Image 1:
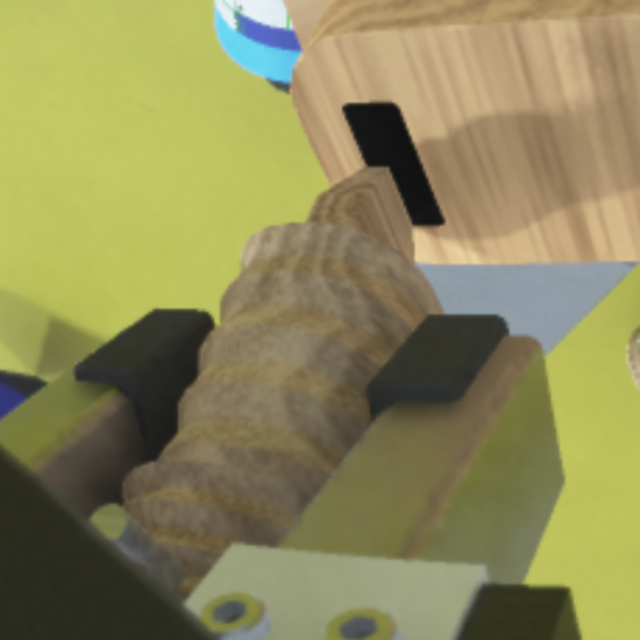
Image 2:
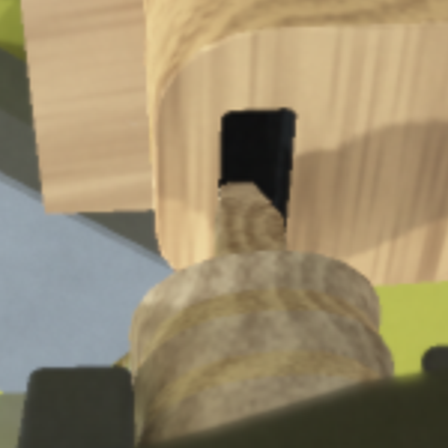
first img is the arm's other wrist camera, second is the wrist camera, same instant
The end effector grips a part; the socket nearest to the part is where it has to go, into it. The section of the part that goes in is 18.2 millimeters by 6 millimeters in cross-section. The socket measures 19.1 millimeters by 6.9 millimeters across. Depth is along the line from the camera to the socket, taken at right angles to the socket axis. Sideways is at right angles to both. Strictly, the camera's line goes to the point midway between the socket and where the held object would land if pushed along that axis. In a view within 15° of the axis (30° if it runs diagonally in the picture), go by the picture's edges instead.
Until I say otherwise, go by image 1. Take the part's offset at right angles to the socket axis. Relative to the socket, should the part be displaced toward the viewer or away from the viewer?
Toward the viewer
